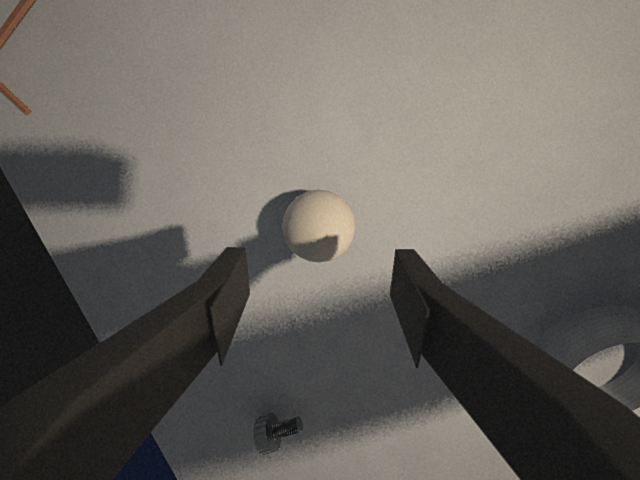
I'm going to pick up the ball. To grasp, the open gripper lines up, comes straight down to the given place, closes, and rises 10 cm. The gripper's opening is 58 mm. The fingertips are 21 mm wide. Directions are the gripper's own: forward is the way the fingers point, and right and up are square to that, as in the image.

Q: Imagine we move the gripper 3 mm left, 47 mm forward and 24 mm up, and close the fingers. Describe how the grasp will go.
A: It slips out as the fingers close.

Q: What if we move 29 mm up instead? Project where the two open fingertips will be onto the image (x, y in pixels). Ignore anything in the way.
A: (241, 202) and (400, 204)

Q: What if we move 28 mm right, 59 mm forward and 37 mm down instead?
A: (318, 276) and (409, 277)

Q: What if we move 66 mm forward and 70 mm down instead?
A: (278, 311) and (361, 312)

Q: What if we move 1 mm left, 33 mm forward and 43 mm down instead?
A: (266, 309) and (369, 310)

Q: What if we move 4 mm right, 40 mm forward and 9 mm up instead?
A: (271, 216) and (384, 217)

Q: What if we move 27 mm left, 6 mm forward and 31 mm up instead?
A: (172, 192) and (325, 193)

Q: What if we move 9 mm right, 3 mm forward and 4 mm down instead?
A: (270, 276) and (410, 278)

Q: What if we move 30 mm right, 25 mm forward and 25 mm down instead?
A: (321, 290) and (434, 291)
